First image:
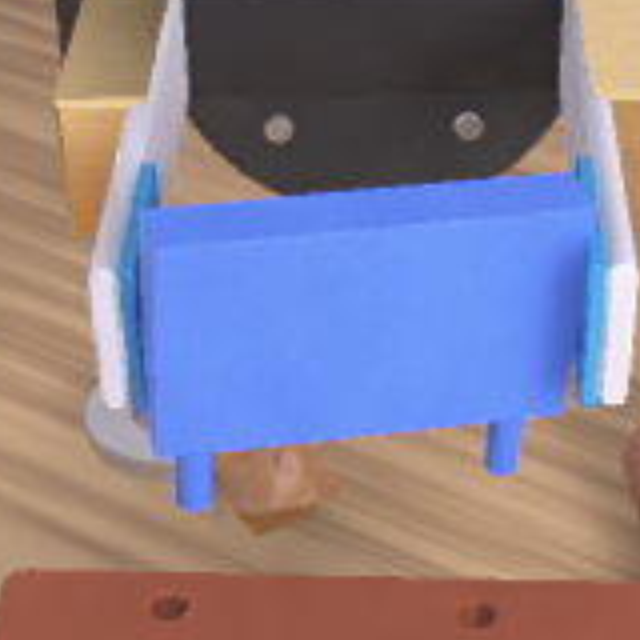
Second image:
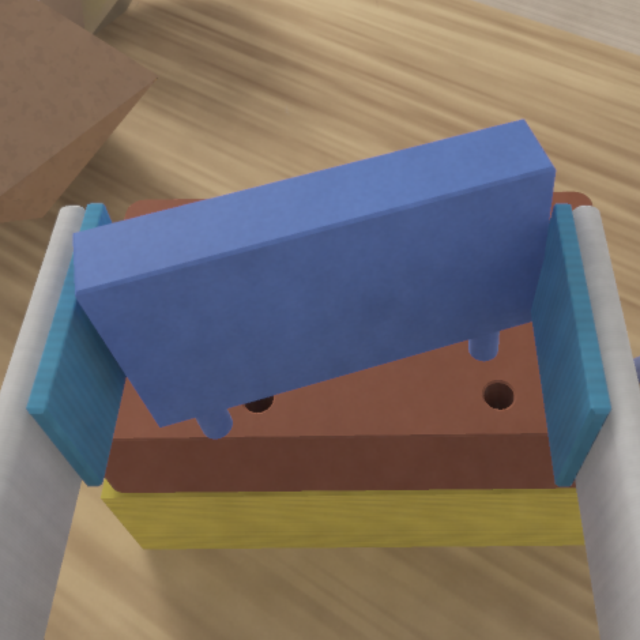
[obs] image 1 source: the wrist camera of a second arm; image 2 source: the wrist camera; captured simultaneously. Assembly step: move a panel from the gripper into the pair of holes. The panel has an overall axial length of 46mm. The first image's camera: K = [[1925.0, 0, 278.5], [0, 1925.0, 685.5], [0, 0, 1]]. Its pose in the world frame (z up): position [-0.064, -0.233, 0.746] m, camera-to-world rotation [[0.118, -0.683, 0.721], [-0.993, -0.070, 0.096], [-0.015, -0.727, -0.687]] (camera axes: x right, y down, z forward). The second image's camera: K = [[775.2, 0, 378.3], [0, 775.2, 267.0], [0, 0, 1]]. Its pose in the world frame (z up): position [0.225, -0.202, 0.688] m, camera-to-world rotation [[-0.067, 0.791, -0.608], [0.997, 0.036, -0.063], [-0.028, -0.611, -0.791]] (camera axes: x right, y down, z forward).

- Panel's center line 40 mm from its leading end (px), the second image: [321, 231]
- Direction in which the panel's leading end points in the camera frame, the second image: [0.08, 0.62, 0.78]
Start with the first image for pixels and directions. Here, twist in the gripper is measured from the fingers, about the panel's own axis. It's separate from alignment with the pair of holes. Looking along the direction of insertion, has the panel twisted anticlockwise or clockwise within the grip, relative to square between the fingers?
anticlockwise
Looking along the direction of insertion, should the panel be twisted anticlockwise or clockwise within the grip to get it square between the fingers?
clockwise
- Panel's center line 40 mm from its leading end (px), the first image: [367, 248]
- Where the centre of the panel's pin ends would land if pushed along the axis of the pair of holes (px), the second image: [358, 433]
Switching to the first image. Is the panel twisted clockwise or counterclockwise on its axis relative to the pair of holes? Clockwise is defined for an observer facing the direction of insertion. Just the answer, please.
Counterclockwise
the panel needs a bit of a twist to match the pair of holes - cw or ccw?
cw
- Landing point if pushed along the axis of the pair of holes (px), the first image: [347, 577]
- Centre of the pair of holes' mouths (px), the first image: [321, 609]
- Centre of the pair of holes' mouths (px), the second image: [378, 396]
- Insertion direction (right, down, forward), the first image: [0.01, 0.73, 0.69]
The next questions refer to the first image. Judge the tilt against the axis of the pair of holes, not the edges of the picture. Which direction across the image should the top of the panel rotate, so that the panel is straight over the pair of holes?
Left
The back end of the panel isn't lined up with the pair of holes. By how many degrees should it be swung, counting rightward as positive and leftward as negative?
-2.9°
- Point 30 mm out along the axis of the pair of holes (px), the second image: [373, 308]
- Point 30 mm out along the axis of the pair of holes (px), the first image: [322, 448]
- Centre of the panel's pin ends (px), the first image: [348, 485]
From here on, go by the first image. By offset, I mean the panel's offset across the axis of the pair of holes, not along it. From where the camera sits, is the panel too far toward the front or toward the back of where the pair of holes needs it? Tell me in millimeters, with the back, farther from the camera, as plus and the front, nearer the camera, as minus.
+7.6 mm
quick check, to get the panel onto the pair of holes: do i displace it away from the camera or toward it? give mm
toward the camera, 7.6 mm
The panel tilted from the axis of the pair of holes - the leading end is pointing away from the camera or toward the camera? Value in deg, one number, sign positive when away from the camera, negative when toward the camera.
1.1
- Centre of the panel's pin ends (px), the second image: [353, 387]
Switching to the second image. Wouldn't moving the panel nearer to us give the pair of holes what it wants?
No
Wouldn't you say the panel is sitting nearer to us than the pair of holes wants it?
Yes
